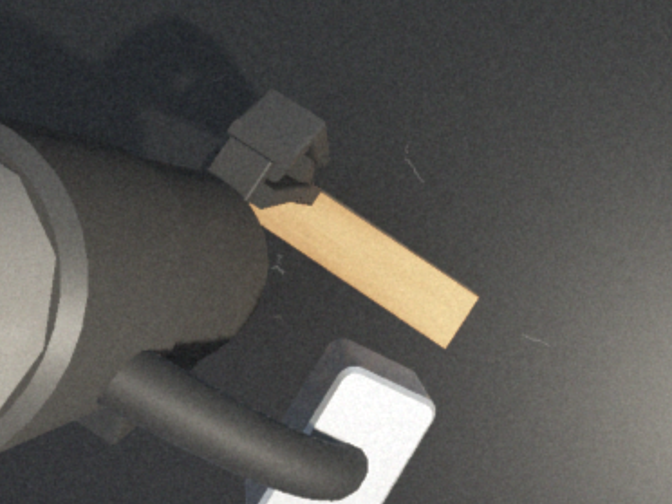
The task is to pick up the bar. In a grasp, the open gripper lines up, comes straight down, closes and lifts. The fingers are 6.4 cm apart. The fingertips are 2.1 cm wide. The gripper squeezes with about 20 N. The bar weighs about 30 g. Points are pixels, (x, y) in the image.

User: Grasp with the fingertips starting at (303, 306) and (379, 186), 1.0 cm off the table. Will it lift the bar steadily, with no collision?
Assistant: Yes
